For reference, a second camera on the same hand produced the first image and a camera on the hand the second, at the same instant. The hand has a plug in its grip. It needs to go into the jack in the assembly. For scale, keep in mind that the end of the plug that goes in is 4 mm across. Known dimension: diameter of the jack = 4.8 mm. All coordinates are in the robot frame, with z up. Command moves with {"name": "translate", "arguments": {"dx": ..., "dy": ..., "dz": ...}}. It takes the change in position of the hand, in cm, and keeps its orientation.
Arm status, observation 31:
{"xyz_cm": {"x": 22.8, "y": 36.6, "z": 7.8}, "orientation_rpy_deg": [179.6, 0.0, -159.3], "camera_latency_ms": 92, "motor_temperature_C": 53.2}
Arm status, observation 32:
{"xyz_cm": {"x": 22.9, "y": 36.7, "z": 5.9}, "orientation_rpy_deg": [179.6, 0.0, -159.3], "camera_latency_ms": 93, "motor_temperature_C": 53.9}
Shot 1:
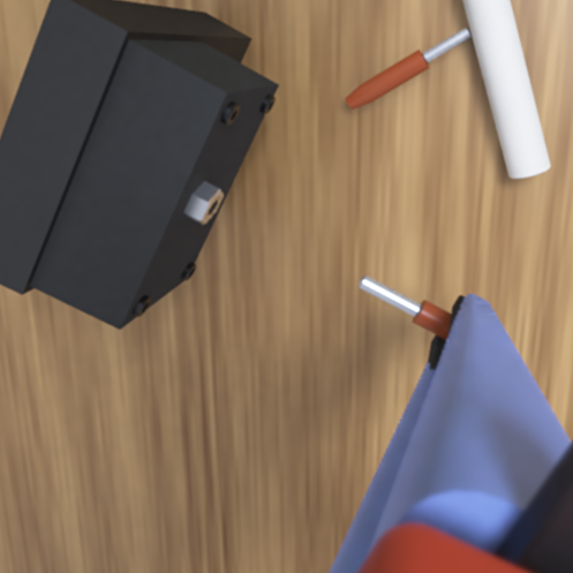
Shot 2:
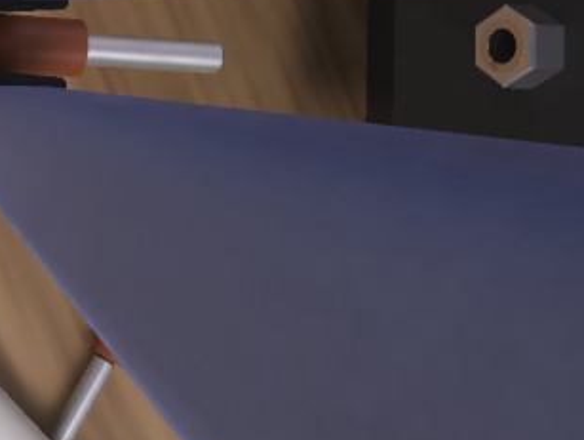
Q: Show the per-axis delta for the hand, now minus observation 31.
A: {"x": 0.1, "y": 0.1, "z": -1.9}
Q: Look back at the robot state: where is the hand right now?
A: {"x": 22.9, "y": 36.7, "z": 5.9}
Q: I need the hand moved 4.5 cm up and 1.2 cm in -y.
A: {"name": "translate", "arguments": {"dx": 0.0, "dy": -1.2, "dz": 4.5}}
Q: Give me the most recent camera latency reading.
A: 93 ms
